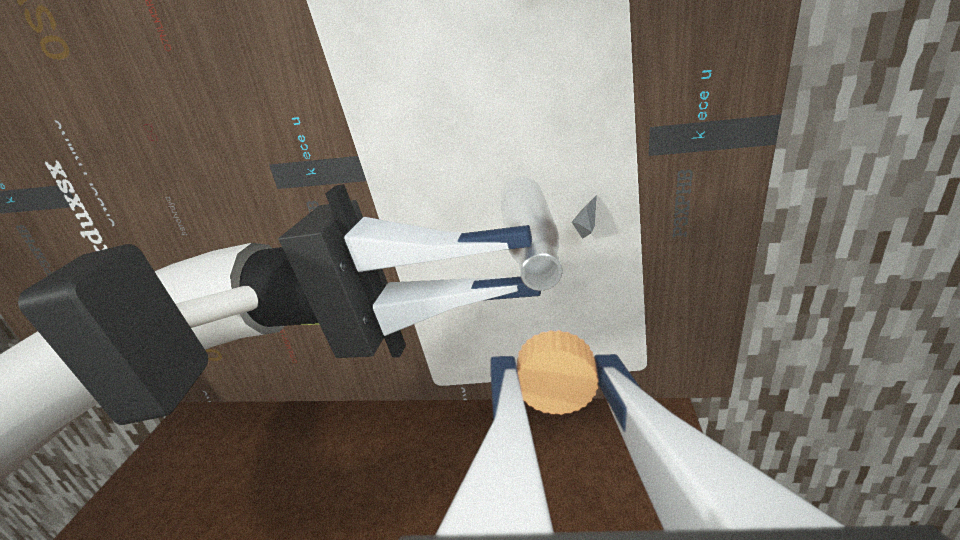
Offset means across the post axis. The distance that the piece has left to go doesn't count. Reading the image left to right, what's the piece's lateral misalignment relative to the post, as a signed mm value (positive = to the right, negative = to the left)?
-3.5 mm

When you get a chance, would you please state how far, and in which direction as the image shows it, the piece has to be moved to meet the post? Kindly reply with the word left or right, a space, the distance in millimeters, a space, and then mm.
right 3.5 mm

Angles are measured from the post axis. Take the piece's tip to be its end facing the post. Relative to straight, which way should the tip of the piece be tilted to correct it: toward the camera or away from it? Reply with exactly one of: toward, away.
toward

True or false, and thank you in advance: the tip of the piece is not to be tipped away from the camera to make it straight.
True

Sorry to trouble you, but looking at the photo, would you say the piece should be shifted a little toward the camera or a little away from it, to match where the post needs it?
toward

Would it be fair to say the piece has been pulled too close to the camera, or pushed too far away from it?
pushed

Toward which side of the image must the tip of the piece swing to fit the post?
Left
